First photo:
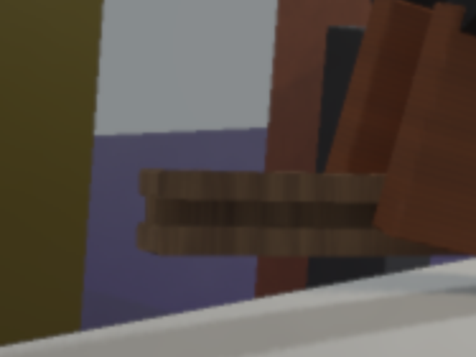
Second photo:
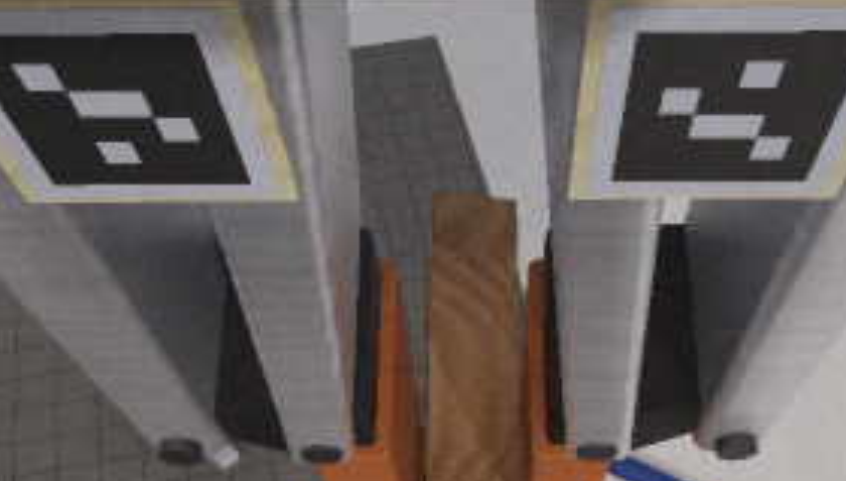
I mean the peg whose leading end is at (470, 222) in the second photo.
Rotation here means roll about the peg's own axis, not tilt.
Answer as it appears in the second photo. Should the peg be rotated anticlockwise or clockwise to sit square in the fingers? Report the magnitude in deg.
9° anticlockwise
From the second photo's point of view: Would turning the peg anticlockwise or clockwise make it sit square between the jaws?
anticlockwise
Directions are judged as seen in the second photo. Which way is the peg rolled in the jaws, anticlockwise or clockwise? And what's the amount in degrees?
9° clockwise
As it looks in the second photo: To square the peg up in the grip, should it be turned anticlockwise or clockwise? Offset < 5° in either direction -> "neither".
anticlockwise
